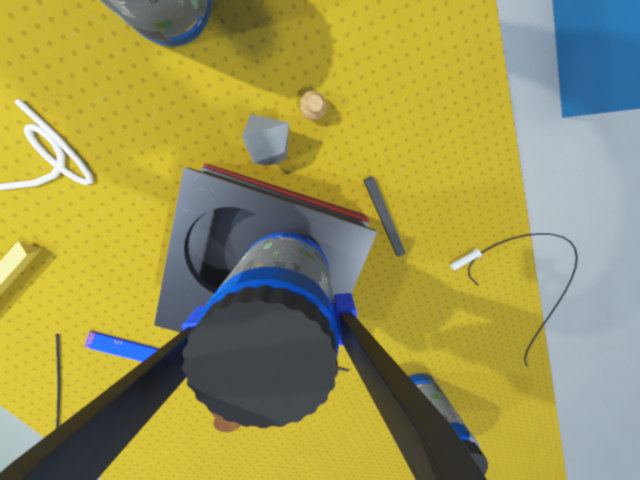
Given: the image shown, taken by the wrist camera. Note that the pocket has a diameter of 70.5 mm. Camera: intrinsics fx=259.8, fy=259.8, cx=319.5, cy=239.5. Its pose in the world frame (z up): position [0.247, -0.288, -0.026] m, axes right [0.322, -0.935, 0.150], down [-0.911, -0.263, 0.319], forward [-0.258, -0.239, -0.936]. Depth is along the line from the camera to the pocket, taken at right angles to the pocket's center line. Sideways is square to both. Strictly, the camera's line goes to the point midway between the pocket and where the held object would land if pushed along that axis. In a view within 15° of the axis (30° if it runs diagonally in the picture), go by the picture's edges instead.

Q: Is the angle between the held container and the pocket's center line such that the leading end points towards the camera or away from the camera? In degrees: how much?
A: 0°
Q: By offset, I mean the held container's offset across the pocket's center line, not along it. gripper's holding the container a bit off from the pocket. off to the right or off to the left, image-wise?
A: to the right
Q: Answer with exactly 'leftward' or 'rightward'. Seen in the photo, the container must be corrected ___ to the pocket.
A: leftward
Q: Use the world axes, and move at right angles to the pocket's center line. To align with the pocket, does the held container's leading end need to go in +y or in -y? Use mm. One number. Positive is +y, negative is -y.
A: +39.8
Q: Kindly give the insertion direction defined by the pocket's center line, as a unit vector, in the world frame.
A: [0.00, -0.14, -0.99]
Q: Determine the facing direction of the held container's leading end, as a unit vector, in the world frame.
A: [0.00, -0.14, -0.99]
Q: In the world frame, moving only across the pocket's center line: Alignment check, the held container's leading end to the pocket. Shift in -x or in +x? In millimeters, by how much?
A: -x, 0.7 mm
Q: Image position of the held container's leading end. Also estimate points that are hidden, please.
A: (286, 273)
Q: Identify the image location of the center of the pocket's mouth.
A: (233, 255)
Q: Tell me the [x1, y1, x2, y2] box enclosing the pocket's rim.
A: [184, 206, 282, 298]
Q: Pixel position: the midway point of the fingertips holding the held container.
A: (276, 315)
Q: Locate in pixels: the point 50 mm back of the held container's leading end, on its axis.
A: (276, 310)
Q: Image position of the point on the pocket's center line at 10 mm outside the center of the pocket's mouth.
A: (229, 260)
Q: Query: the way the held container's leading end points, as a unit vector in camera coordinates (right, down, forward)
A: [-0.02, -0.28, 0.96]
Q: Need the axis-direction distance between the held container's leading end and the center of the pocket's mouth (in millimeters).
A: 5.0 mm
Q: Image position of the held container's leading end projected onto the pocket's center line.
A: (231, 257)
